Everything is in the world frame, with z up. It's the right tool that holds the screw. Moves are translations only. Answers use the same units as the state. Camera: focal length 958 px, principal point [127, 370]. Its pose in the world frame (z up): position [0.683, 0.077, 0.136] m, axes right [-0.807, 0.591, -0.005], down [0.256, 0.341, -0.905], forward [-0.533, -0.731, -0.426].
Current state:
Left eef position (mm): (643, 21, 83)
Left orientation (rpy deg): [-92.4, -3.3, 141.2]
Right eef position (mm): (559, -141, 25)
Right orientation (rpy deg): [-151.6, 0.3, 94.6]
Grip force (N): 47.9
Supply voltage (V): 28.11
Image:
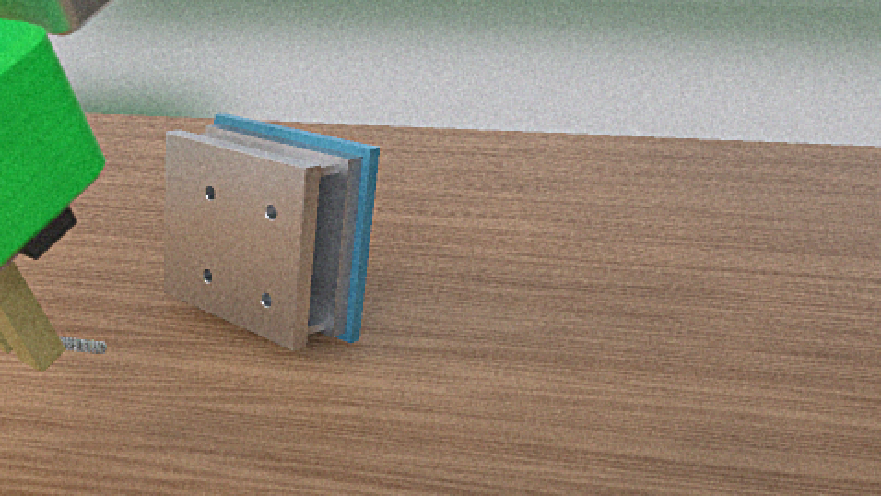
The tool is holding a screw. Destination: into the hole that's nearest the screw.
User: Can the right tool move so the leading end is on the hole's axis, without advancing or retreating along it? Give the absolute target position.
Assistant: (559, -142, 24)
